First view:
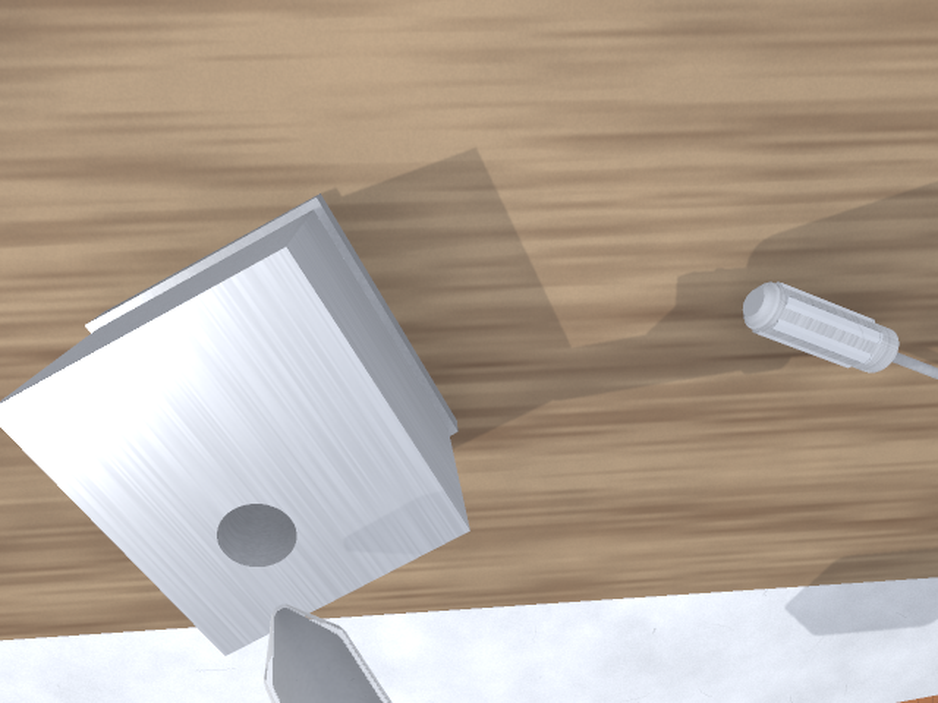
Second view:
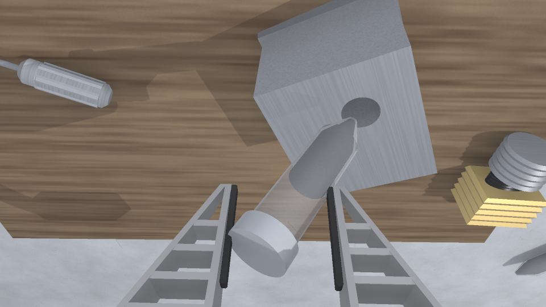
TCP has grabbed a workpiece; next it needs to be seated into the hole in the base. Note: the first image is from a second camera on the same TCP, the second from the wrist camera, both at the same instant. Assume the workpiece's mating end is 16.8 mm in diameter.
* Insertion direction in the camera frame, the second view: [0.07, -0.71, 0.70]

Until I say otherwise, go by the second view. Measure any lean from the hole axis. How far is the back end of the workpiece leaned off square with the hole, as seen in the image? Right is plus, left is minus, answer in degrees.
-26°
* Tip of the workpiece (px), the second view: x=351, y=121
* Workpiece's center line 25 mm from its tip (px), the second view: x=325, y=158
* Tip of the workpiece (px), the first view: x=281, y=613
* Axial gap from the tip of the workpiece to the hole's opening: 16 mm
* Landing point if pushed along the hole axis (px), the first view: x=291, y=561
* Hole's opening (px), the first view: x=257, y=536

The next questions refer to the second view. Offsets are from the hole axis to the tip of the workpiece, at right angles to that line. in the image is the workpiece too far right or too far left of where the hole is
too far left

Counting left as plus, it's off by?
4 mm
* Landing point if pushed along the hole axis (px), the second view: x=349, y=97
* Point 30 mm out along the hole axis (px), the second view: x=367, y=160
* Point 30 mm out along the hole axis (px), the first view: x=226, y=642
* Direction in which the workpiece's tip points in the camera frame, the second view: [0.52, -0.59, 0.61]

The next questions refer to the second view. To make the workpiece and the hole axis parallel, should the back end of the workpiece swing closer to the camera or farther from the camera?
Farther

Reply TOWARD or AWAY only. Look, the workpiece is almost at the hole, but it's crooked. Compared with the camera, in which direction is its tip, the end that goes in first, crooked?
AWAY
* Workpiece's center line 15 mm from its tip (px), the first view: x=308, y=662

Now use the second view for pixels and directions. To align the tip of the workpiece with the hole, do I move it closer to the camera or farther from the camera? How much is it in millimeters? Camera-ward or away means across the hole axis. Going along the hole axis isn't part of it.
10 mm farther

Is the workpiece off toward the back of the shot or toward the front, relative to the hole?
Toward the front
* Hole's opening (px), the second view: x=360, y=113

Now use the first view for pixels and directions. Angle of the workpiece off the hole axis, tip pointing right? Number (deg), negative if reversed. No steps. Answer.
-26

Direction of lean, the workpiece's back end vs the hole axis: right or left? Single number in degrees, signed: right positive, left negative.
26
